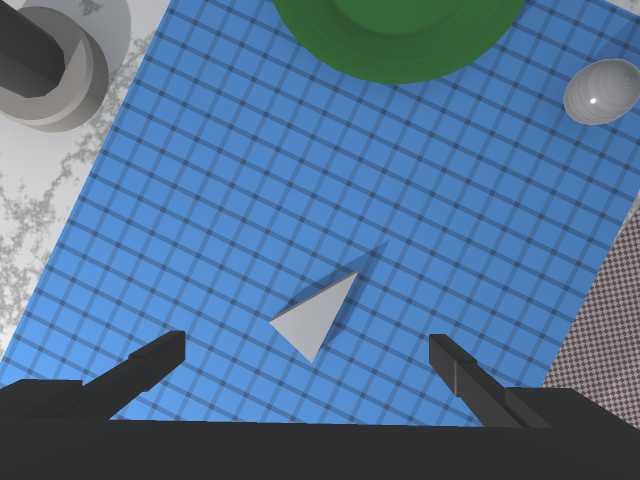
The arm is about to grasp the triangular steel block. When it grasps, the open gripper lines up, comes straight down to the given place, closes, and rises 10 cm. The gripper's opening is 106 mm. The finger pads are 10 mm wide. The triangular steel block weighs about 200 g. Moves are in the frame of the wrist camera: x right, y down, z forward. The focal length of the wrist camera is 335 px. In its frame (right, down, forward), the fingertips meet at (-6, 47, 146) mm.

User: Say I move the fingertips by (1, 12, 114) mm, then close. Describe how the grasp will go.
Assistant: It's held firmly, and lifts cleanly.

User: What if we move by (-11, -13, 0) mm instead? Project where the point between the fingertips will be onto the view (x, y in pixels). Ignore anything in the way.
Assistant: (281, 317)

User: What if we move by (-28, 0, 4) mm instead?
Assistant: (242, 344)

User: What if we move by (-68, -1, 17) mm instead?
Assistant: (168, 333)

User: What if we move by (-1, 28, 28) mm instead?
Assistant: (306, 384)

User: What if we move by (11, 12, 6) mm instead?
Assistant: (331, 368)

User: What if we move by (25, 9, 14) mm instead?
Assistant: (360, 355)

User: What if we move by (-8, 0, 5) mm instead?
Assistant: (288, 343)

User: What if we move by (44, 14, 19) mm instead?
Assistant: (396, 363)
